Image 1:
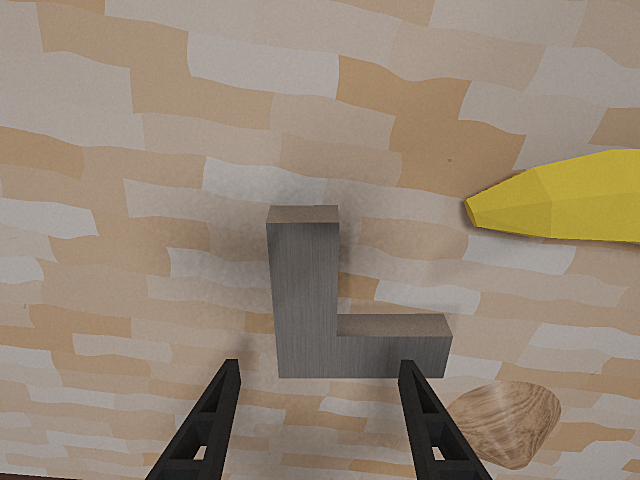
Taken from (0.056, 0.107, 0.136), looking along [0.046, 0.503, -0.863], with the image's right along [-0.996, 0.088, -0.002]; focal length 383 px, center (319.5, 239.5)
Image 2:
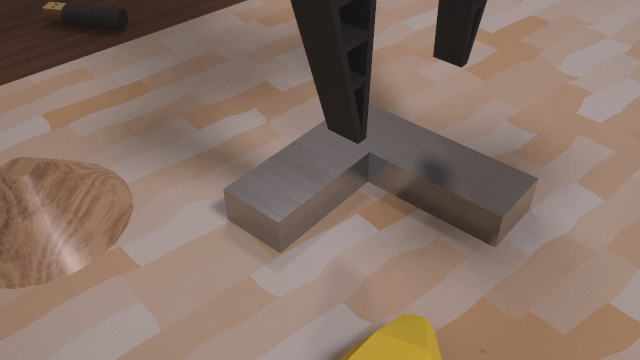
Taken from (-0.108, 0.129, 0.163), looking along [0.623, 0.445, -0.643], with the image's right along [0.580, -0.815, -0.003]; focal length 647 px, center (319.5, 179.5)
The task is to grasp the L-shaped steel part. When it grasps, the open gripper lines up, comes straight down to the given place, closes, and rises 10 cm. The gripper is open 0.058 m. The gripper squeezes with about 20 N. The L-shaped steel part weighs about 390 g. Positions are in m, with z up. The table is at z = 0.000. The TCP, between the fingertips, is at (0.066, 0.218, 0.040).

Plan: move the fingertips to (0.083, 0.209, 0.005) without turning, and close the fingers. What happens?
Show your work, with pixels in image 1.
Open fingertips: (211, 296) and (346, 297)
Their height above the table: 0.005 m
Way in: clear.
The fingers overlap it by 0.009 m from their tips.
Width at the pads: 0.026 m
Once gripped, the pads press on it head-on.
Weight: about 390 g
Center of mass: (339, 318), 0.018 m horizontally from the middle of where it's gripped
The pads can hold that.
Answer: It's held firmly, and lifts cleanly.

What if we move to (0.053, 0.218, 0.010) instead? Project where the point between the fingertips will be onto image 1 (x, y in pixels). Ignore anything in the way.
(350, 313)

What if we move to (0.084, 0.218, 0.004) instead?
(280, 310)
